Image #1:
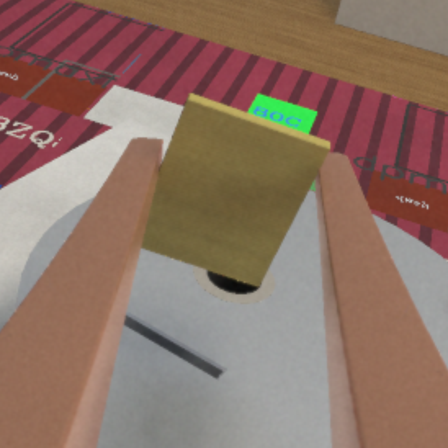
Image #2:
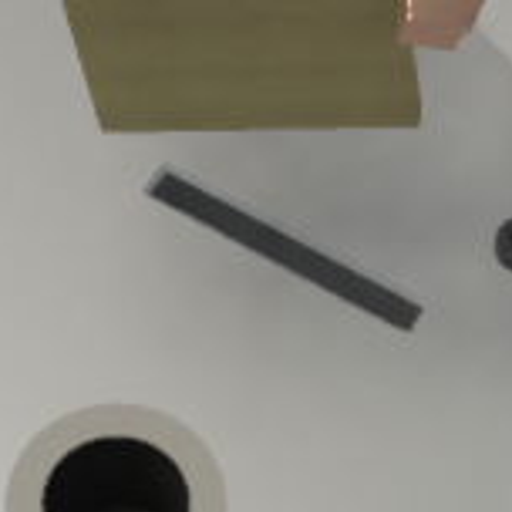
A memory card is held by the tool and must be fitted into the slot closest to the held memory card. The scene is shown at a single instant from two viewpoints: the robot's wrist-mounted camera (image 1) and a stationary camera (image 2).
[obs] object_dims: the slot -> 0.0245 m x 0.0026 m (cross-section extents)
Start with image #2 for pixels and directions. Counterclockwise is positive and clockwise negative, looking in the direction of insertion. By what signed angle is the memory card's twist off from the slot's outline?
+27°
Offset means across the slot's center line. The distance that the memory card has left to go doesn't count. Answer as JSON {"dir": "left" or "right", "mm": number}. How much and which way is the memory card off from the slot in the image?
{"dir": "left", "mm": 2.2}
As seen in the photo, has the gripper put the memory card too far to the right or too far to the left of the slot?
It has put it too far to the left.
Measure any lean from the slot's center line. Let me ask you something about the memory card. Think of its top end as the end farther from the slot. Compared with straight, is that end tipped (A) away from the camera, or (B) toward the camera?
A
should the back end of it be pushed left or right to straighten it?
right
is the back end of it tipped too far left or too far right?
left
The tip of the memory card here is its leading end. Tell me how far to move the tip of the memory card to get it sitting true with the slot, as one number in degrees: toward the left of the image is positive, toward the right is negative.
8°
